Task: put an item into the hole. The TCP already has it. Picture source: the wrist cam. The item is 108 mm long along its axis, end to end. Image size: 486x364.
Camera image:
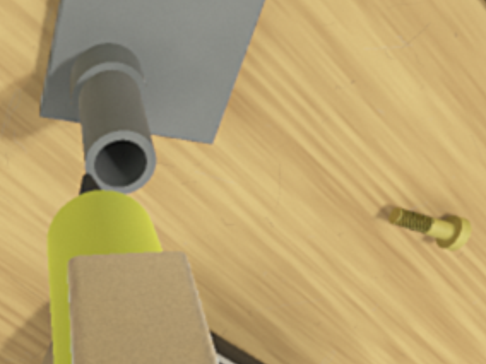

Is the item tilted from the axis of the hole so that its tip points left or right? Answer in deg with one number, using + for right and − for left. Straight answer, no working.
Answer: -3
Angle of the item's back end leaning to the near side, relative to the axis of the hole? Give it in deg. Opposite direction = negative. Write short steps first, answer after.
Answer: Tip at (87, 177)
30 mm back along its center line: (97, 228)
If it were straight, that would be at (94, 248)
The difference has a component of 18.9 px to the near side
At about 4.05 px/mm, that's 18.9 / 4.05 = 4.7 mm
Its back end leans asin(4.7 / 30) = 9° that way, so its tip points to the far side
Final answer: 9
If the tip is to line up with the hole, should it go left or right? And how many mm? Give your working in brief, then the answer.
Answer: Tip at (87, 177), hole at (120, 164)
Gap along the axis ≈ 1.5 mm
Pushed straight in, it lands at (86, 174)
Its miss has a component of 34.9 px left
Scale that way ≈ 4.23 px/mm
Offset = 34.9 / 4.23 = 8.3 mm
Final answer: 8.3 mm right
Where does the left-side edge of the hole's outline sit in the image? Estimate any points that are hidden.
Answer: (94, 168)
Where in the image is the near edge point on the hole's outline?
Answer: (117, 140)
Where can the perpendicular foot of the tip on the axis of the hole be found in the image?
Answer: (121, 167)
